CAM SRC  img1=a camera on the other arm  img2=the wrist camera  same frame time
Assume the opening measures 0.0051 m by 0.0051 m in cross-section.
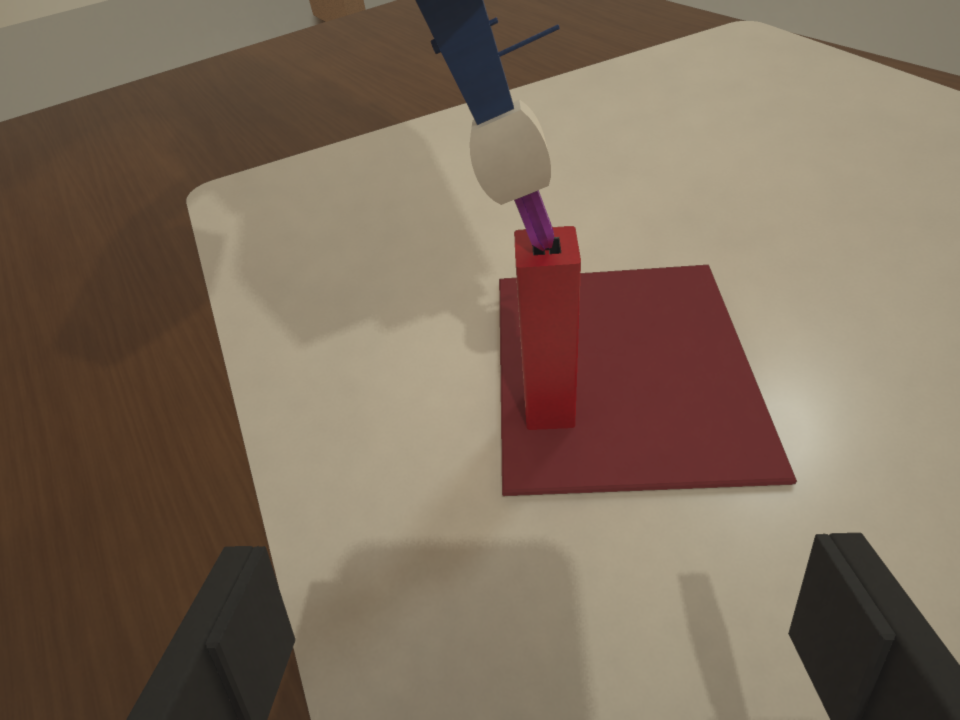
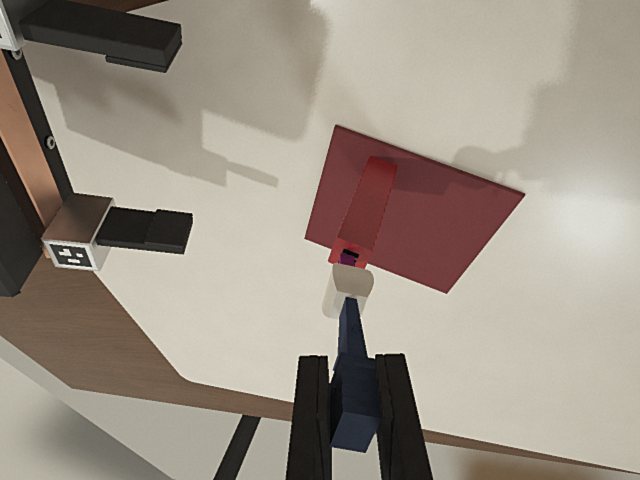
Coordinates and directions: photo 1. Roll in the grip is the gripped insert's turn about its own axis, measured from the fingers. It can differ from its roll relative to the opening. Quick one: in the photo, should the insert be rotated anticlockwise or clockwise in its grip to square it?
It should be rotated anticlockwise in its grip.
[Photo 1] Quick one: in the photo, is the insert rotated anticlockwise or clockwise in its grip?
It's rotated clockwise in its grip.
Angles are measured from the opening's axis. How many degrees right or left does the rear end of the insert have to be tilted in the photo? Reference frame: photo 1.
18° right.
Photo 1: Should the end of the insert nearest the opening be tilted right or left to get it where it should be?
left
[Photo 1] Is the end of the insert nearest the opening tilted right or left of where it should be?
right
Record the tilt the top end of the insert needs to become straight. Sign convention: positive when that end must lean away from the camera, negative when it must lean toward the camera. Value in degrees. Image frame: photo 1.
-11°
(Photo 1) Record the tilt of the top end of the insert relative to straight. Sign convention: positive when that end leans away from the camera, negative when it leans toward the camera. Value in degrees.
11°
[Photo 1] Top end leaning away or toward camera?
away
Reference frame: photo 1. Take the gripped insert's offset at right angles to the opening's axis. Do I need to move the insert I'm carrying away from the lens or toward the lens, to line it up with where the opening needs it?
I need to move it away from the lens.
